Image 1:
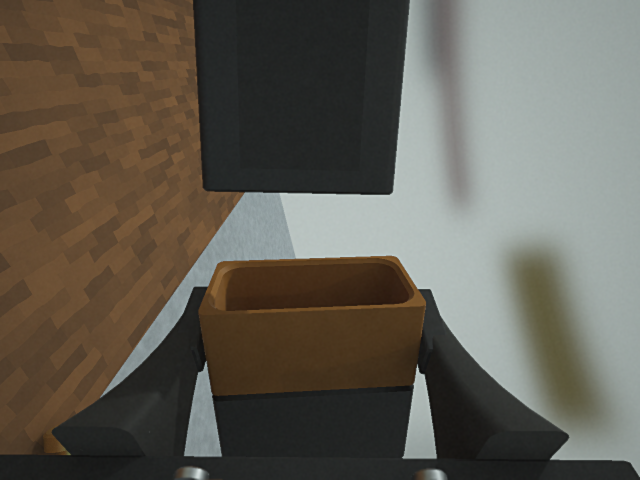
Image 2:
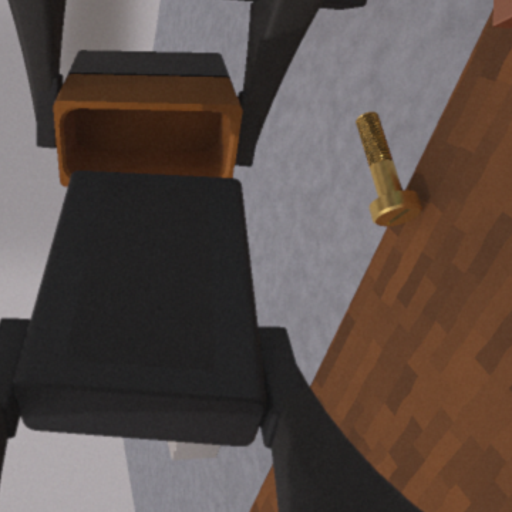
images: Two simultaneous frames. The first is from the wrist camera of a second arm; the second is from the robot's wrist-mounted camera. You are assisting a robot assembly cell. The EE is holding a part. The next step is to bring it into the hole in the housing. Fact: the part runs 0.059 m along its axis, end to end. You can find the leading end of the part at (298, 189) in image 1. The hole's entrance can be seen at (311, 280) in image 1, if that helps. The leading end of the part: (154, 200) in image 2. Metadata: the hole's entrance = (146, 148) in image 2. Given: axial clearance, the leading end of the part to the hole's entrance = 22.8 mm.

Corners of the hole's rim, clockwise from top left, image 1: (225, 264), (390, 259), (415, 300), (209, 309)
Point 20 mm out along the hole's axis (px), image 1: (310, 204)
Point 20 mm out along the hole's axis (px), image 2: (145, 182)
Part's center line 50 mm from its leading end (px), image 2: (140, 373)
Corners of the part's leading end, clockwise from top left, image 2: (72, 170), (240, 178), (231, 227), (77, 219)
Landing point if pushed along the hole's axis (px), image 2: (154, 159)
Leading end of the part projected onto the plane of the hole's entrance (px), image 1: (300, 274)

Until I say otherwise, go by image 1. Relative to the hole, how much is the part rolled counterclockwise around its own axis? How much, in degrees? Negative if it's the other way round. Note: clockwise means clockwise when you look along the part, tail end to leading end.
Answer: 0

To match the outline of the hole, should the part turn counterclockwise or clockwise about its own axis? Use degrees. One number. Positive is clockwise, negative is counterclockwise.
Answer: 0

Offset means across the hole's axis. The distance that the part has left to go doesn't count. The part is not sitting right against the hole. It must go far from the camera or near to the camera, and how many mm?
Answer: Near to the camera, by 3 mm.

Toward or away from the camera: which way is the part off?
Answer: Away from the camera

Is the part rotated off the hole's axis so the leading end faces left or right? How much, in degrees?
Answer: Left, 2 degrees

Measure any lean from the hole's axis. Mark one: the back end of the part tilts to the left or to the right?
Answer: right

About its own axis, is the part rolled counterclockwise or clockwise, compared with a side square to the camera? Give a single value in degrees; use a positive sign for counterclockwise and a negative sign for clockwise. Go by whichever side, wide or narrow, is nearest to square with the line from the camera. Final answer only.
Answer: 2

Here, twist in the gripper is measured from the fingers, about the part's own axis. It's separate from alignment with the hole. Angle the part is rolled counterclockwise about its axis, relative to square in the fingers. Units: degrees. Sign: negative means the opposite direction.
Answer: 0

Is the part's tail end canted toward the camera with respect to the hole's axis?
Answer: No

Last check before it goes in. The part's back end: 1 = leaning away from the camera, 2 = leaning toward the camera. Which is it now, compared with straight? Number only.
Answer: 1

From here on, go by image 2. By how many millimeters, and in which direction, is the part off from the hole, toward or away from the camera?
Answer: 3 mm away from the camera

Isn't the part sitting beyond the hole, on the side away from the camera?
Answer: Yes

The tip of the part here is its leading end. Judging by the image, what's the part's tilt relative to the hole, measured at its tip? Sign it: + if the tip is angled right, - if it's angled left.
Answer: 3°

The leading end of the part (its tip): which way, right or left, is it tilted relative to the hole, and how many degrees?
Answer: Right, 3°
